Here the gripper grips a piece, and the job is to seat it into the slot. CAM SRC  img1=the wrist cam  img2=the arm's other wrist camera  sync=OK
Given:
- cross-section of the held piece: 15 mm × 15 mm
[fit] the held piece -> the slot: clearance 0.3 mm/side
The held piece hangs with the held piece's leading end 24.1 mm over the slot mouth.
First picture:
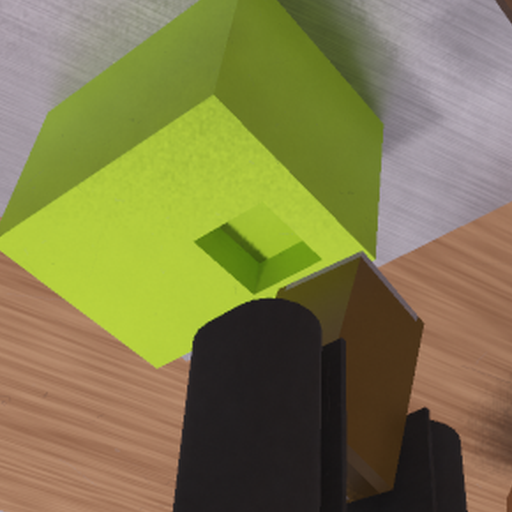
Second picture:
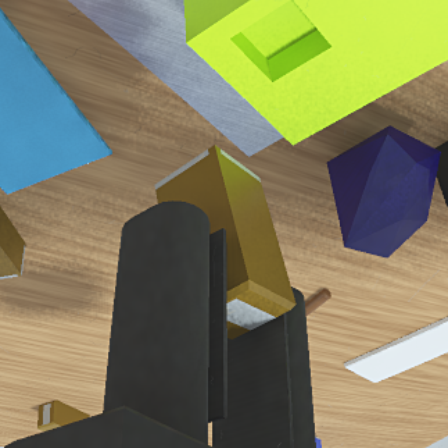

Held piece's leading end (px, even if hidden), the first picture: [352, 301]
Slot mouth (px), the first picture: [258, 250]
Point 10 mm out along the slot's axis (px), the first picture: [250, 293]
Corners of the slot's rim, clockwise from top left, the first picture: [193, 241], [262, 201], [322, 259], [253, 295]
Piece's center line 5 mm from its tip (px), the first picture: [345, 325]
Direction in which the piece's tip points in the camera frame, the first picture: [0.19, -0.70, 0.69]
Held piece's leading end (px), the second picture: [206, 177]
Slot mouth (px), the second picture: [281, 42]
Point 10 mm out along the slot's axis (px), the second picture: [288, 72]
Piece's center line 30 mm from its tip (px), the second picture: [238, 310]
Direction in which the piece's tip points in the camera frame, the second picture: [-0.19, -0.81, 0.55]
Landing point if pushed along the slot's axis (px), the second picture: [200, 96]
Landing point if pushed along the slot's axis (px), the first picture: [361, 190]

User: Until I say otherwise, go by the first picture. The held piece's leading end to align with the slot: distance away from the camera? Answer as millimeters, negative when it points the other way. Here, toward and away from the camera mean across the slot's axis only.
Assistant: 16

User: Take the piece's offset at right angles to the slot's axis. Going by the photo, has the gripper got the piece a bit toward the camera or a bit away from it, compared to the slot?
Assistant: A bit toward the camera, 16 mm.

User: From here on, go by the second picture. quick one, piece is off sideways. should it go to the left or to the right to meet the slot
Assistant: to the right

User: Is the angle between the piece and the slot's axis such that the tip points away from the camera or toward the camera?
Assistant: Toward
